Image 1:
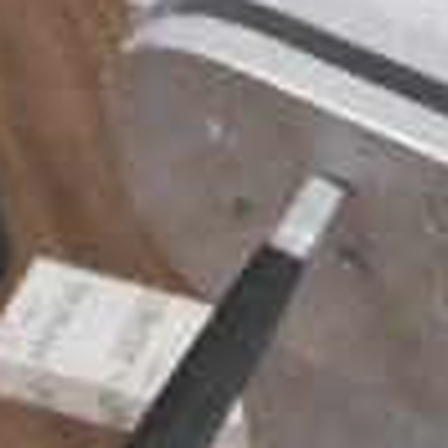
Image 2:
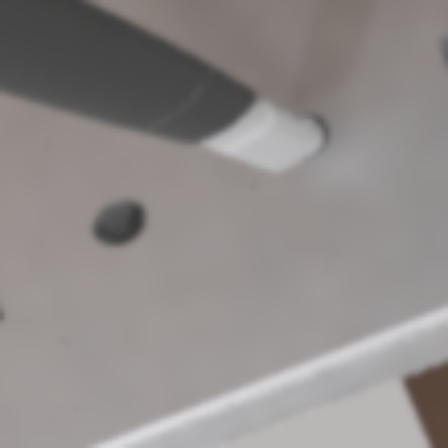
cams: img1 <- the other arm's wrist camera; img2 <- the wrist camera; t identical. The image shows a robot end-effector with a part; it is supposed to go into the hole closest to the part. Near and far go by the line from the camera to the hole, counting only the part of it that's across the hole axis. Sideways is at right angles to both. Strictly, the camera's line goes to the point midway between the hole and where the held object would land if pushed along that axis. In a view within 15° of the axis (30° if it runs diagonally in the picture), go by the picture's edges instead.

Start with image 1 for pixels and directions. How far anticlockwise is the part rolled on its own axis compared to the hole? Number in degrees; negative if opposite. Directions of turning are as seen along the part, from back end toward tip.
4
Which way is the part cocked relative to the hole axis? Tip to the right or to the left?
left
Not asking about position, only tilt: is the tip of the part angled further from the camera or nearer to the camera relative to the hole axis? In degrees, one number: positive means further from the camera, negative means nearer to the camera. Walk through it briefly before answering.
If it were straight, the part would be seen about 62° from end-on
It's seen about 77° from end-on
Its back end leans 77 - 62 = 15° further from the camera, so its tip points nearer to the camera
Final answer: -15
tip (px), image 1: [327, 185]
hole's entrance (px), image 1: [335, 183]
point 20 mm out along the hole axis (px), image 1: [210, 337]
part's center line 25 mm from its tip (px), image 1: [184, 417]
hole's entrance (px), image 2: [293, 141]
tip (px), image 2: [294, 147]
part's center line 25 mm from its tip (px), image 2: [3, 31]
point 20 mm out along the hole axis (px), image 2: [104, 164]
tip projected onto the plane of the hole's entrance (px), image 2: [301, 146]
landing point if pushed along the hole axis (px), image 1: [332, 179]
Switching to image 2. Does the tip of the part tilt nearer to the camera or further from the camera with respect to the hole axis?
nearer
